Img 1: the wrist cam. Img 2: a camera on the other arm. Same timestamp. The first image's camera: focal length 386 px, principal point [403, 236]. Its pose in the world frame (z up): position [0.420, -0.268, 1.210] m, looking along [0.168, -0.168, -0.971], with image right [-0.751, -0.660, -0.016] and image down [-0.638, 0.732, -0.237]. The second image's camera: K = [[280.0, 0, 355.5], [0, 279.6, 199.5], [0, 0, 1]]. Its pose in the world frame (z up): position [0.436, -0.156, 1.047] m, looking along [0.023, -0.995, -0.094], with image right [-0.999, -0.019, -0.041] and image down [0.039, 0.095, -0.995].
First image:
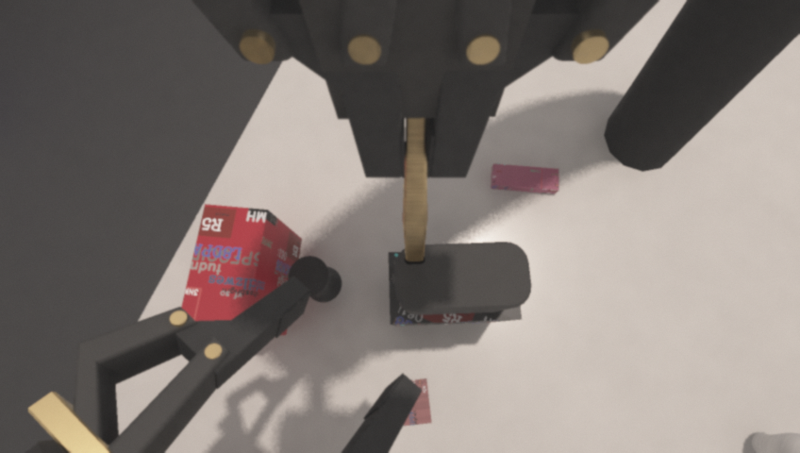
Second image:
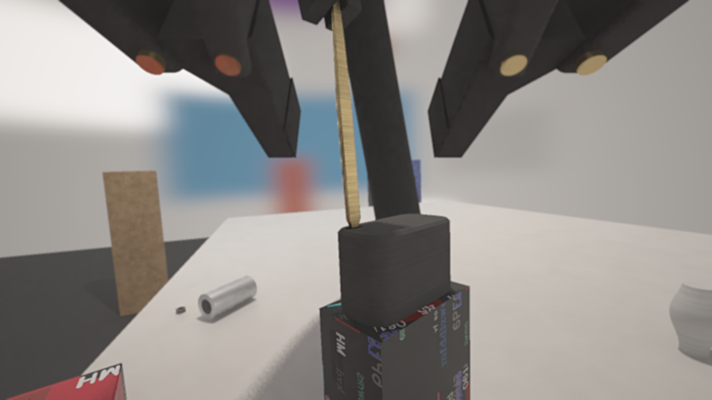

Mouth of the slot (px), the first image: [414, 259]
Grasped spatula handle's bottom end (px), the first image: [414, 259]
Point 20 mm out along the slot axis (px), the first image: [415, 251]
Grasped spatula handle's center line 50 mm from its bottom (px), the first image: [414, 229]
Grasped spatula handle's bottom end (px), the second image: [354, 226]
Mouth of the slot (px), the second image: [354, 227]
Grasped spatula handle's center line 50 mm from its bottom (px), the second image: [345, 126]
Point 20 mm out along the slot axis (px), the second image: [352, 188]
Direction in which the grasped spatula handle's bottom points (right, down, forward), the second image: [0.08, 0.99, 0.06]
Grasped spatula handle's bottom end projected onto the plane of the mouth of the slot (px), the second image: [354, 227]
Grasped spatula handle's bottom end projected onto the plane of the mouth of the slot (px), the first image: [414, 259]

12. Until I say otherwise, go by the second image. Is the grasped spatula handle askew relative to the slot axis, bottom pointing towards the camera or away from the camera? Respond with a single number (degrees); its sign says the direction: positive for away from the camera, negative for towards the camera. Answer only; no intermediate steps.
-1.9

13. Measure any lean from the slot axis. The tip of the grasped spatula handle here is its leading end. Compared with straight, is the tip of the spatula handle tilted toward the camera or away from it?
The tip is tilted 1.9° toward the camera.

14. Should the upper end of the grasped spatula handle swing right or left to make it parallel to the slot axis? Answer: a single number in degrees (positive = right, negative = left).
2.3

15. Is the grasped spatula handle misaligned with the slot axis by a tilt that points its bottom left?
No
